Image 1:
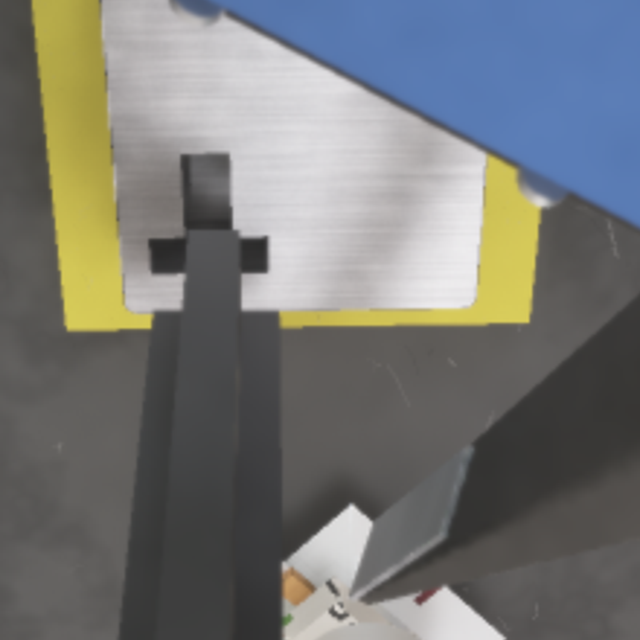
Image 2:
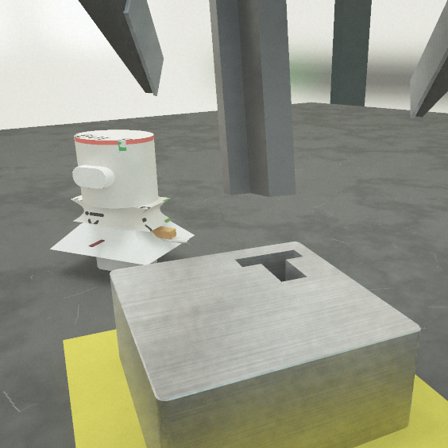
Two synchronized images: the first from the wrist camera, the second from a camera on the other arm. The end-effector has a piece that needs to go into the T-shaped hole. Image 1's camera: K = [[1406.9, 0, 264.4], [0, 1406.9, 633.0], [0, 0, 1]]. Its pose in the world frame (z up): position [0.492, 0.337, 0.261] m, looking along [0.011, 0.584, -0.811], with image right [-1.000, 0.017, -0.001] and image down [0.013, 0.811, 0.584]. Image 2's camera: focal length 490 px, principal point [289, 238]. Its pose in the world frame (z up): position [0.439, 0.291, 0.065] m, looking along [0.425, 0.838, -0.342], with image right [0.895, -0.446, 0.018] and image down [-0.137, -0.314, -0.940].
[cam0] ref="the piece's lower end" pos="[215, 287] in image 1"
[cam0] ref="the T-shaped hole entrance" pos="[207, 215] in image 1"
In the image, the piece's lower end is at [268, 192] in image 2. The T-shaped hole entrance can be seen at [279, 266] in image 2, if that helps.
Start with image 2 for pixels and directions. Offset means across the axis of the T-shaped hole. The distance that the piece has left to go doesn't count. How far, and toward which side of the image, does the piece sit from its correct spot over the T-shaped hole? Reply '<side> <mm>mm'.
left 4mm

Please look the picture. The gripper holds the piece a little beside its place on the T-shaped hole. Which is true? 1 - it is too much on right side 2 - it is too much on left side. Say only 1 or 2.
2

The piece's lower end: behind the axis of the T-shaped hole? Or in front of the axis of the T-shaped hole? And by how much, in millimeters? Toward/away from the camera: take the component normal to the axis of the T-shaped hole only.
Behind, 3 mm

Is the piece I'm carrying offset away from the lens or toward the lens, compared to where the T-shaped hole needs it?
It's offset away from the lens.

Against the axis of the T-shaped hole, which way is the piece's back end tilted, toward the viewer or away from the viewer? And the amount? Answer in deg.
Away, 9°

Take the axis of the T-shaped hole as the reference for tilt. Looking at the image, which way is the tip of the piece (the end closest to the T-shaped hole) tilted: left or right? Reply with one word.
right

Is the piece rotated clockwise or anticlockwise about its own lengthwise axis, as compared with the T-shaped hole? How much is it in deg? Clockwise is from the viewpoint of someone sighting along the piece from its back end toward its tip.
Clockwise, 1°
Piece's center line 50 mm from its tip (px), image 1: [207, 465]
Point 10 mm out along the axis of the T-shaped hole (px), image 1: [205, 233]
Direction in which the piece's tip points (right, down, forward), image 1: [0.00, -0.71, 0.71]
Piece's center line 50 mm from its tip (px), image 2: [258, 28]
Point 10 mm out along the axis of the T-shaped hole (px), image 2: [279, 238]
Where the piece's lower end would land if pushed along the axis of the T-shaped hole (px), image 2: [267, 262]
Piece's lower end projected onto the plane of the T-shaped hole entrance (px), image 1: [219, 238]

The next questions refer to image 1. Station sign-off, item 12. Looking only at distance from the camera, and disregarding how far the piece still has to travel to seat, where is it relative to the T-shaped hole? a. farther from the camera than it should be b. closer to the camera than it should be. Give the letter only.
a

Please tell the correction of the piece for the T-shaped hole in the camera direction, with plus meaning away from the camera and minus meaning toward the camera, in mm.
-4 mm
